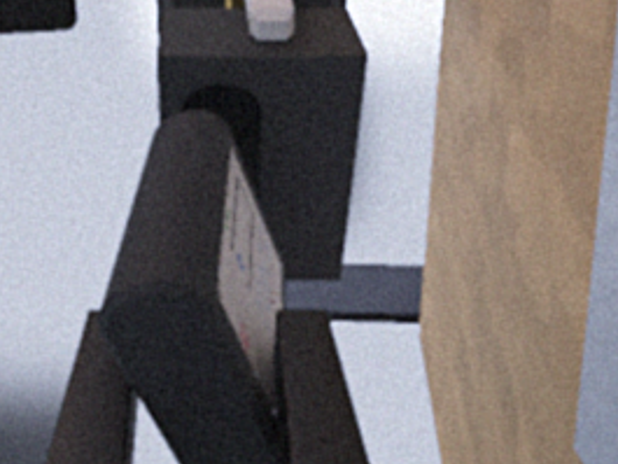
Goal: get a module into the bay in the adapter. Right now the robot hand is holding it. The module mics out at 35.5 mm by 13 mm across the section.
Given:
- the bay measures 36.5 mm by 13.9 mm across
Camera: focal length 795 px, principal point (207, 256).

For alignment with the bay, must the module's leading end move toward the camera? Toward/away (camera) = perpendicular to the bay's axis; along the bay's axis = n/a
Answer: No
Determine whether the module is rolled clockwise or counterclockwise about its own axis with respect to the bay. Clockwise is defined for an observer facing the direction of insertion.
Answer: Counterclockwise
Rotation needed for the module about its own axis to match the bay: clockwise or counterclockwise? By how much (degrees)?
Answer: Clockwise, 22°
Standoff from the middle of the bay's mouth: 1.26 cm
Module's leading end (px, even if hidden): (220, 205)
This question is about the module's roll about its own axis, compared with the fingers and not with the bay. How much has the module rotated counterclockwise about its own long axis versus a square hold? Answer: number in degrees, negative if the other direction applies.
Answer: 22
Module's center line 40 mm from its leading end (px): (203, 363)
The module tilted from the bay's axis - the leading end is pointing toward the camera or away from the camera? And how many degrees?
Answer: Away, 3°
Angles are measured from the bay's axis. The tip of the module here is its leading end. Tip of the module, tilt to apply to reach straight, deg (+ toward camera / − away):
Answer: 3°
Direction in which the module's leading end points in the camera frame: [0.07, -0.54, 0.84]
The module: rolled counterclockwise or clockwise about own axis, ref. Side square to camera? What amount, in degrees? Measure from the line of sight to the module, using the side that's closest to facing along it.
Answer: Counterclockwise, 27°
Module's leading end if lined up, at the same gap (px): (221, 217)
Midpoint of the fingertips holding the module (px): (207, 333)
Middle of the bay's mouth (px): (220, 179)
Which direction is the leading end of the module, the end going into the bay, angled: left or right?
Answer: right
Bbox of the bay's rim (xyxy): [180, 84, 261, 261]
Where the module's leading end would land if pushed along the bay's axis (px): (219, 168)
